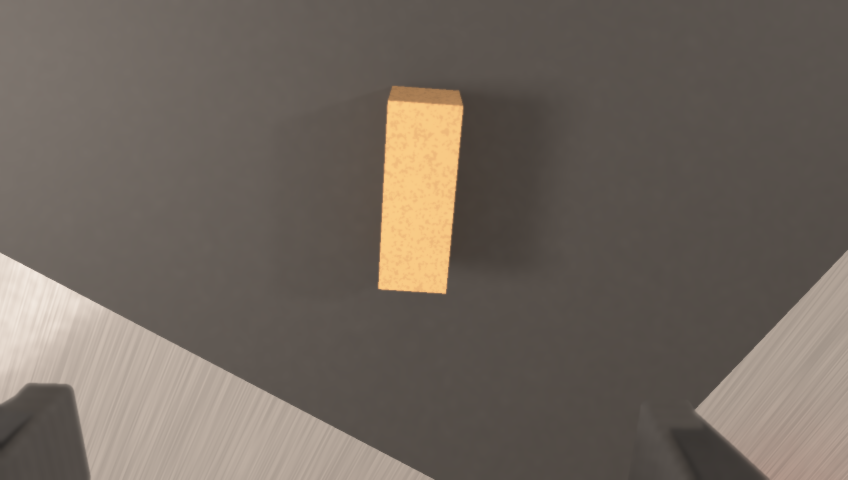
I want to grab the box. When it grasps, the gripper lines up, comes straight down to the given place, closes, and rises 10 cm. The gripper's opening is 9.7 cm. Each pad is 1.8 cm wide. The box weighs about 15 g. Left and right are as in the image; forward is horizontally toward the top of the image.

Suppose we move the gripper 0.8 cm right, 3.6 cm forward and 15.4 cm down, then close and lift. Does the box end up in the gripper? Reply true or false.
true
